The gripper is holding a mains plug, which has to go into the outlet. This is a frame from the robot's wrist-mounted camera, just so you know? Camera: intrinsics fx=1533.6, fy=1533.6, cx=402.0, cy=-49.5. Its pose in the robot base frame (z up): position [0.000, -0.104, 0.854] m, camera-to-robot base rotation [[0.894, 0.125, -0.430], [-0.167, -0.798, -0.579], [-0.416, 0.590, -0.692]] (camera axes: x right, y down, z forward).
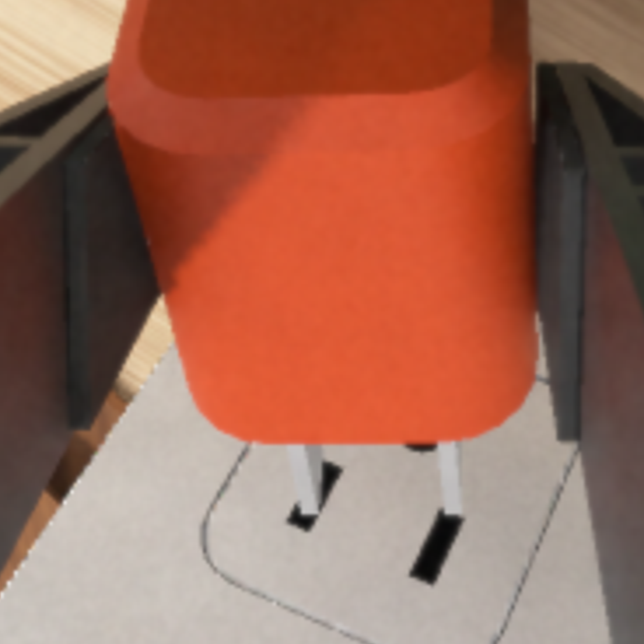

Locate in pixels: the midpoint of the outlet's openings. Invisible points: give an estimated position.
x=398, y=475
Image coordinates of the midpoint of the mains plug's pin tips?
x=385, y=433
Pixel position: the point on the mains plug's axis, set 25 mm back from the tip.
x=361, y=263
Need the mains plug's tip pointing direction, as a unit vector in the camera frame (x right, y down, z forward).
[0.07, 0.76, 0.64]
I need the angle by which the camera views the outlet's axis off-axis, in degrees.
31 deg
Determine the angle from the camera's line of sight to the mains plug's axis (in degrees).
33 deg
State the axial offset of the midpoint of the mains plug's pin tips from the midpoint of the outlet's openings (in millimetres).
8.3 mm
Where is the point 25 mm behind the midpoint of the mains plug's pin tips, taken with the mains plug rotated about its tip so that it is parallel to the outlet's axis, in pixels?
x=380, y=262
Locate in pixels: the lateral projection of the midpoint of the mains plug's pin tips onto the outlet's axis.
x=397, y=426
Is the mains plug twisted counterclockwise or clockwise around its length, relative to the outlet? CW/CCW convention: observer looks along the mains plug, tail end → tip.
counterclockwise
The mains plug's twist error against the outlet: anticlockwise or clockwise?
The twist error is anticlockwise.
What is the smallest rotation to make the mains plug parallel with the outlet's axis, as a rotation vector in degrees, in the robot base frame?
[-2, 0, -3]
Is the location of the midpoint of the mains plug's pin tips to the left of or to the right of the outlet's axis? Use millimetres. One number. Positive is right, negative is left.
-1.1
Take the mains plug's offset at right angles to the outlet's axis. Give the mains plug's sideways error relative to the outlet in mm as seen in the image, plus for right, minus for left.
-1.1 mm
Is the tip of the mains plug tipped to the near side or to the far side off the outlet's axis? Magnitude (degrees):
0 deg
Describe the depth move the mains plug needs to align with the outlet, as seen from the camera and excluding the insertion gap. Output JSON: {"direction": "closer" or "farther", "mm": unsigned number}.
{"direction": "farther", "mm": 0.7}
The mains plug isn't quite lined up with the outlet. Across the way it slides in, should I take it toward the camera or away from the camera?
away
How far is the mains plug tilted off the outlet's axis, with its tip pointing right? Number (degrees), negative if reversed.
4
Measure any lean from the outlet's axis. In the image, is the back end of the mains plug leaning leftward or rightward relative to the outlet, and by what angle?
Leftward, 4°
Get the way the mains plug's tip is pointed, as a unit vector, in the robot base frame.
[-0.12, -0.99, -0.03]
